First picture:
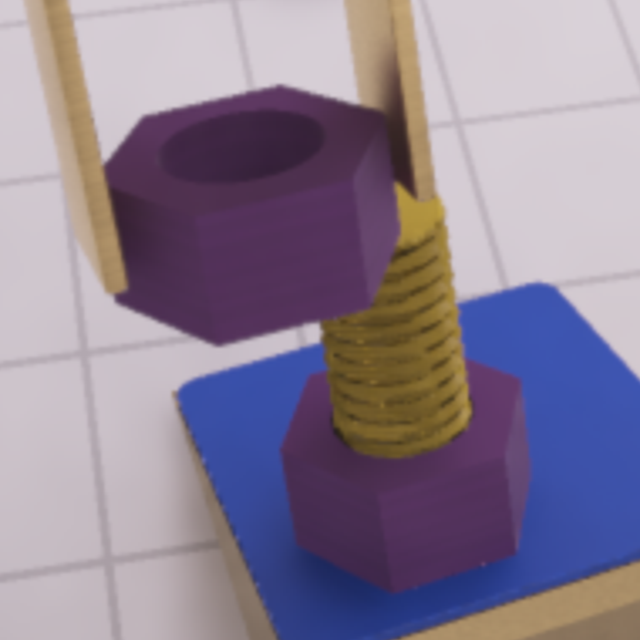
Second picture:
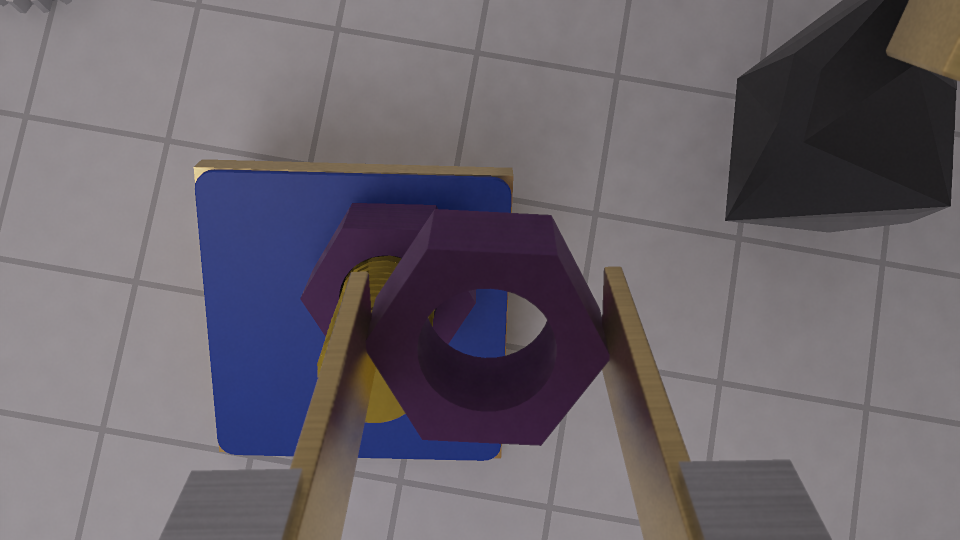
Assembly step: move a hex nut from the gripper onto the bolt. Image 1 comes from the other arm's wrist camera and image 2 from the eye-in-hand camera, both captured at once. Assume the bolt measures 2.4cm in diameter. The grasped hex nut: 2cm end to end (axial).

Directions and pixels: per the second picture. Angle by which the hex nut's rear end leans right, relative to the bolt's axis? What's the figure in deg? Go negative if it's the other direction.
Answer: -1
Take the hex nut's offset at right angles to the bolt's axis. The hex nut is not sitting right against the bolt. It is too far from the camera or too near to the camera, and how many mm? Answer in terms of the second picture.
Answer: Too near to the camera, by 23.6 mm.
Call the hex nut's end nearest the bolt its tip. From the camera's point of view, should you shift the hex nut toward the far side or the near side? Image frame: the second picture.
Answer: The far side
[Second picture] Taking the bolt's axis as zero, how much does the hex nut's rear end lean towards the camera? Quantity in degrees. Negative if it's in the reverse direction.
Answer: -1
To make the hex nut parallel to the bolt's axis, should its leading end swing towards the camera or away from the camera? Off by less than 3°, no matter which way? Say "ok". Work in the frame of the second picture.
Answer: ok
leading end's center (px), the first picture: (260, 269)
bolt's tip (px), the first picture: (372, 208)
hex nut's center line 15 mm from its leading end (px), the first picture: (246, 178)
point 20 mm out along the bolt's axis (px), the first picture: (357, 98)
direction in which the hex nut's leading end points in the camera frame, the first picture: [0.14, 0.93, 0.35]
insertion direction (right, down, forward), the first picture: [0.15, 0.92, 0.38]
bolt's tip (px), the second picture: (371, 378)
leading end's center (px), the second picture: (487, 302)
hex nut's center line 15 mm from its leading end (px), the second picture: (487, 337)
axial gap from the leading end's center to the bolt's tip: 6.9 mm
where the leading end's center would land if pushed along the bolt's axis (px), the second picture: (487, 288)
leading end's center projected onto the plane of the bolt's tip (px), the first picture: (267, 309)
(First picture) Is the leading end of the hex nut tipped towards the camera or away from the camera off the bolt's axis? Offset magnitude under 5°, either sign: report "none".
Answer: none
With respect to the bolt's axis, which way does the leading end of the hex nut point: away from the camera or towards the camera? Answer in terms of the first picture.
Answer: towards
